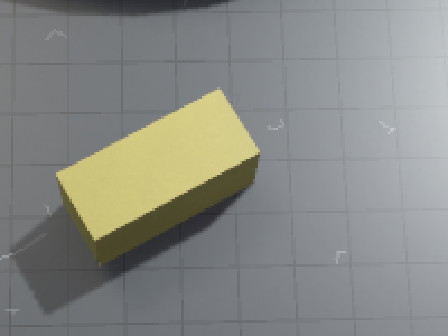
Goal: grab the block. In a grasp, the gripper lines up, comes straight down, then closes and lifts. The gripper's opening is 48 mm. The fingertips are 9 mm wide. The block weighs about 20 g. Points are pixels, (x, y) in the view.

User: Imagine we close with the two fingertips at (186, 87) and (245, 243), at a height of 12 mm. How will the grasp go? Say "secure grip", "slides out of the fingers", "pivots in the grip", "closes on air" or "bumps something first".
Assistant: secure grip
